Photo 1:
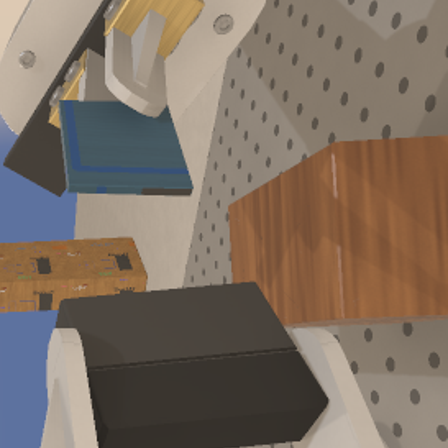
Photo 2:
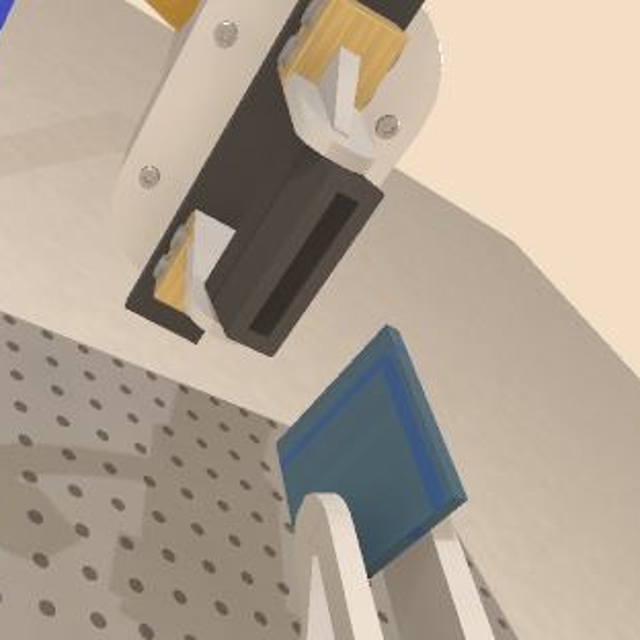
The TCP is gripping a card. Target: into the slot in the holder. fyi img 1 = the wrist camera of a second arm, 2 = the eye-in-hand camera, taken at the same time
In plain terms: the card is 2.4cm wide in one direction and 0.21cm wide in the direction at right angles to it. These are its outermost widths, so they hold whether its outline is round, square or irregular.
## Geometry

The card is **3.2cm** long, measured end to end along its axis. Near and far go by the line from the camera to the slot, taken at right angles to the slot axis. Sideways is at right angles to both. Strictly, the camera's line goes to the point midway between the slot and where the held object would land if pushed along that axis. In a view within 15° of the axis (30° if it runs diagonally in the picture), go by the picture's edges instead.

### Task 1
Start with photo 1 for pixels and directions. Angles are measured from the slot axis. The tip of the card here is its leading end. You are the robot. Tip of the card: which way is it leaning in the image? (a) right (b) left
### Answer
b
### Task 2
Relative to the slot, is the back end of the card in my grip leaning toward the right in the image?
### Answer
Yes
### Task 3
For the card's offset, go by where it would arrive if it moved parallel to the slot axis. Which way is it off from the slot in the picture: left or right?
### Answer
Right
